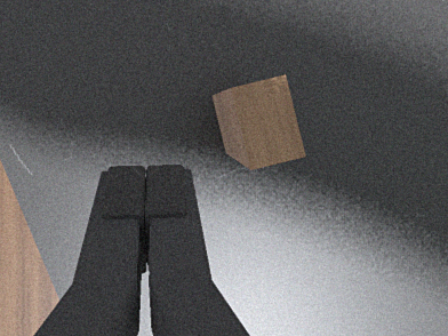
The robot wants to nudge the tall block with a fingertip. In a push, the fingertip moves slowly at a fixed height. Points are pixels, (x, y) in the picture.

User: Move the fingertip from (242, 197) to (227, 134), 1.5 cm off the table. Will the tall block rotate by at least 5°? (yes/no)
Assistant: yes
